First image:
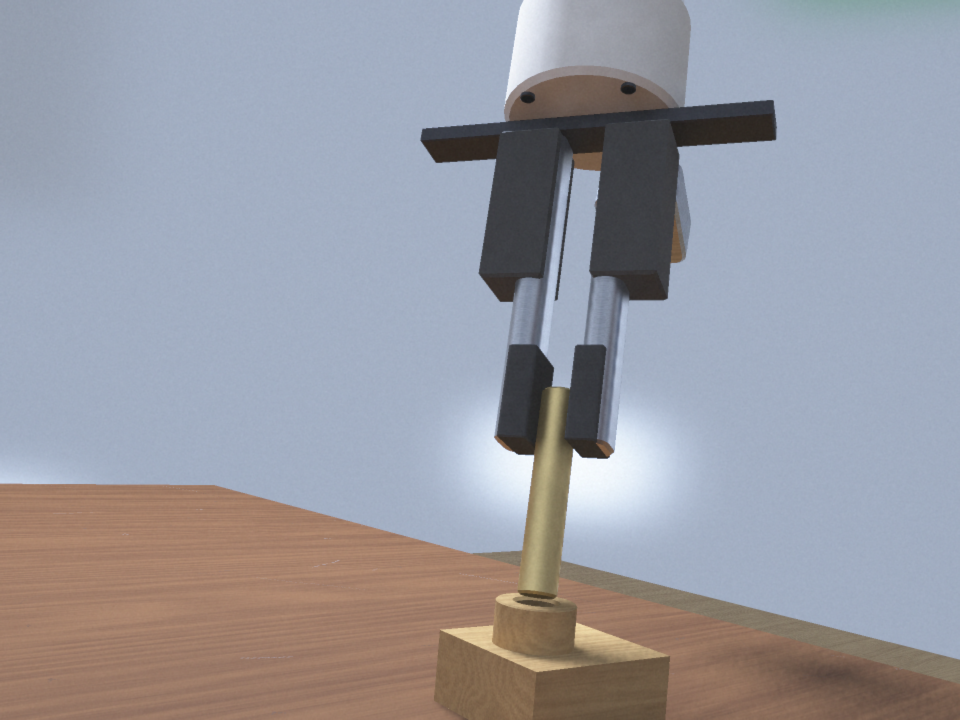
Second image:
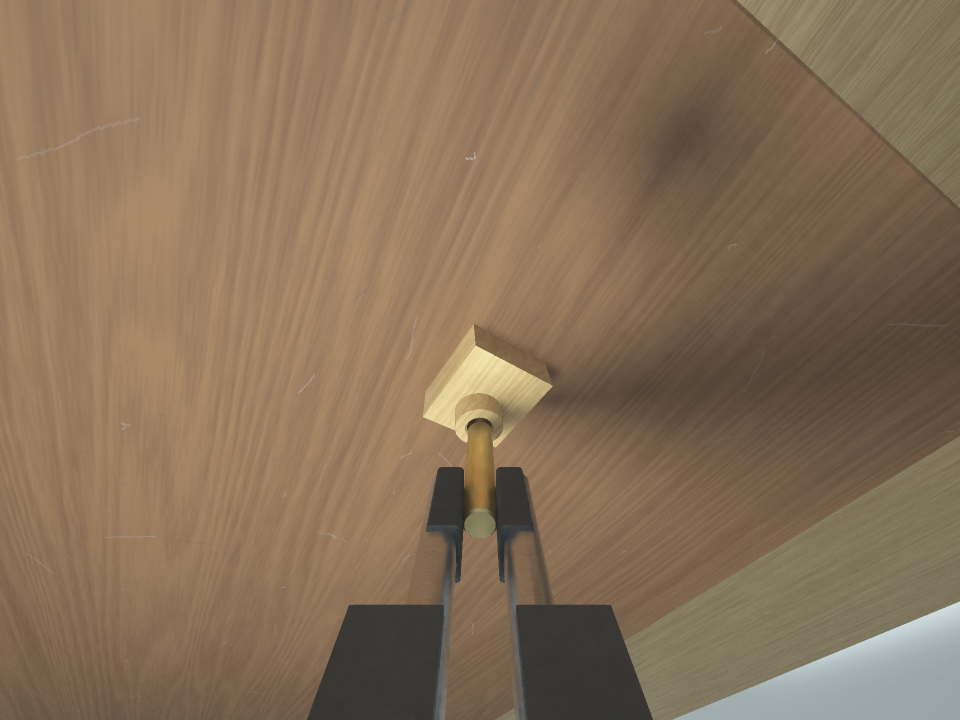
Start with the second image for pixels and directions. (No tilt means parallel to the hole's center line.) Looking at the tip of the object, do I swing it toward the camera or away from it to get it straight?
Toward

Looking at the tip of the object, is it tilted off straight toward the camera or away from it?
Away

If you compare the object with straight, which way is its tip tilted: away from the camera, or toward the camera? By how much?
Away from the camera, 17 degrees

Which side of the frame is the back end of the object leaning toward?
Left

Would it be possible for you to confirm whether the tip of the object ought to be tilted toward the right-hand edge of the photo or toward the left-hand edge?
It ought to be tilted toward the left-hand edge.

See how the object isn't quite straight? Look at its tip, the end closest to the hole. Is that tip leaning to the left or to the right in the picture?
Right
